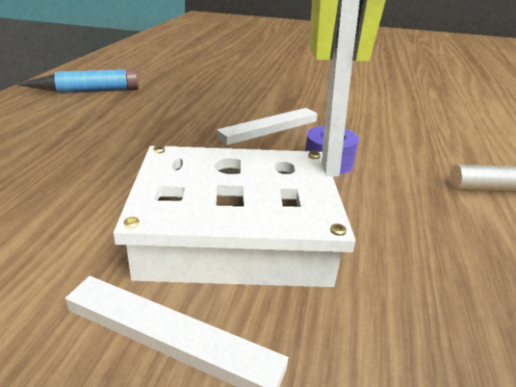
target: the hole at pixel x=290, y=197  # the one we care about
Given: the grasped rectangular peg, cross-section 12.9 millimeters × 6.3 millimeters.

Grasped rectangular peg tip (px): (330, 169)
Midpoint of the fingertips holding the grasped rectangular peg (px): (338, 54)
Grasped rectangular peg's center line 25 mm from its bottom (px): (334, 121)
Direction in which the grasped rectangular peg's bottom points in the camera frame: [0.04, 0.84, 0.55]
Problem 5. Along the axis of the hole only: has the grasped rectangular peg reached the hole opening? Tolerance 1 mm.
Yes
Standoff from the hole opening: 0.5 mm
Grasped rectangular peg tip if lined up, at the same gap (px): (290, 196)
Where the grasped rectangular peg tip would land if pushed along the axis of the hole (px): (329, 170)
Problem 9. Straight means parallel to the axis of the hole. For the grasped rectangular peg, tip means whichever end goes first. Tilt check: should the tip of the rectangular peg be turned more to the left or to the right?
left
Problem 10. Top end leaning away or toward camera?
toward
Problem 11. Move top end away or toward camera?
away
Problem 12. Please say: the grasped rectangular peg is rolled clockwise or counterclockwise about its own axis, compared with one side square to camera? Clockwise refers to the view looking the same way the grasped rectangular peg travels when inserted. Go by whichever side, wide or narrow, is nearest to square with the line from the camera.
Counterclockwise
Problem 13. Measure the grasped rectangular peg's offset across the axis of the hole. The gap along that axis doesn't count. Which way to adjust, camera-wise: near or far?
Near.
